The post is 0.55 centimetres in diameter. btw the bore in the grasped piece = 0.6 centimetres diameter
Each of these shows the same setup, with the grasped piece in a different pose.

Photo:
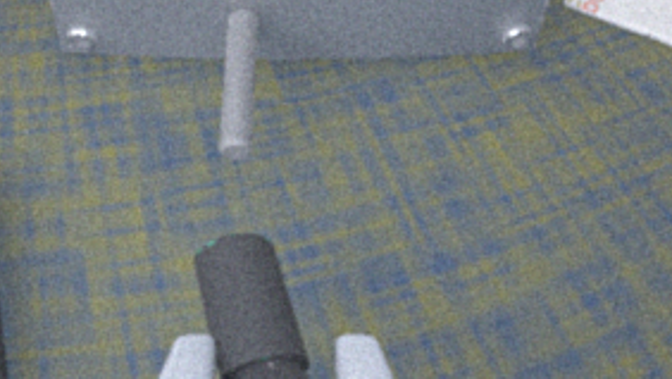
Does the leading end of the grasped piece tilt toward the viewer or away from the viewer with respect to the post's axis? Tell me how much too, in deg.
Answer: 1° away
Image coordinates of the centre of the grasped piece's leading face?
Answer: (233, 253)
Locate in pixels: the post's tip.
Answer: (235, 152)

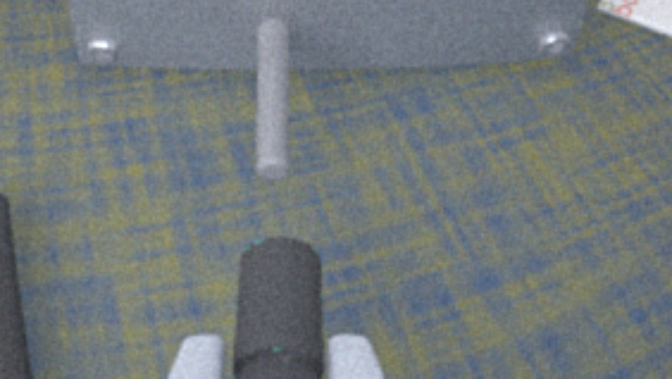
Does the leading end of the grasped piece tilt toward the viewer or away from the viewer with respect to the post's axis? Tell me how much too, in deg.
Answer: 10° away
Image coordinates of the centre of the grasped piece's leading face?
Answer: (280, 260)
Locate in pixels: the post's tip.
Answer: (272, 172)

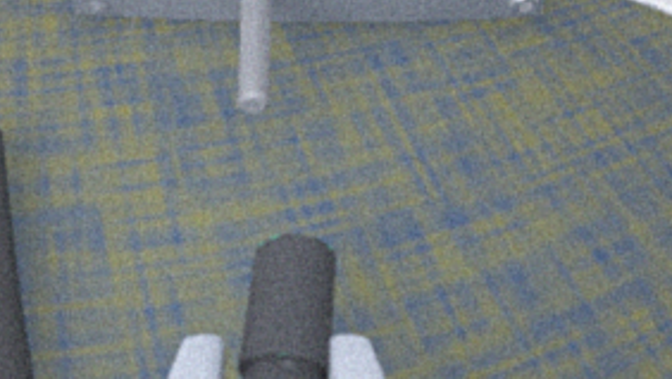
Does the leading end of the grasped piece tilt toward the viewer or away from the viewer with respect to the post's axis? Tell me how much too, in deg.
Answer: 4° away
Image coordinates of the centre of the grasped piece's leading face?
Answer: (295, 255)
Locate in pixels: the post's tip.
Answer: (253, 105)

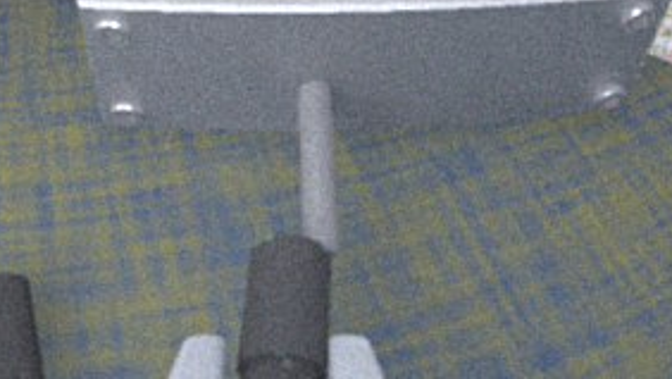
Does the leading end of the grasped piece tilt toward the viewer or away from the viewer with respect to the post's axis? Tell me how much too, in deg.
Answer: 6° away
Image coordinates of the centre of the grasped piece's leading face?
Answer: (290, 256)
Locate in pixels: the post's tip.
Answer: (322, 255)

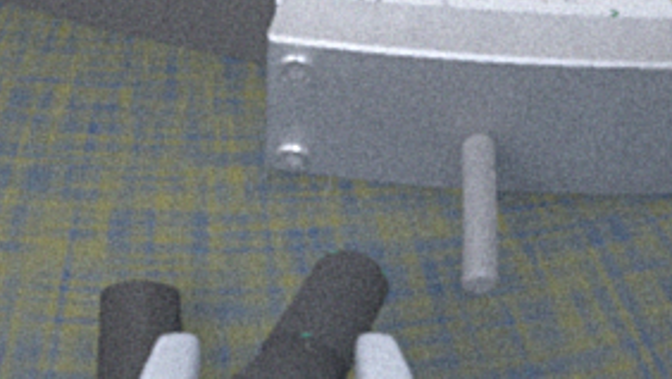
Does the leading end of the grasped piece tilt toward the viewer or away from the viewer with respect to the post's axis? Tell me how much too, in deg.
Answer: 12° away
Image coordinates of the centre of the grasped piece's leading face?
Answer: (351, 279)
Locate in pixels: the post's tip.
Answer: (480, 284)
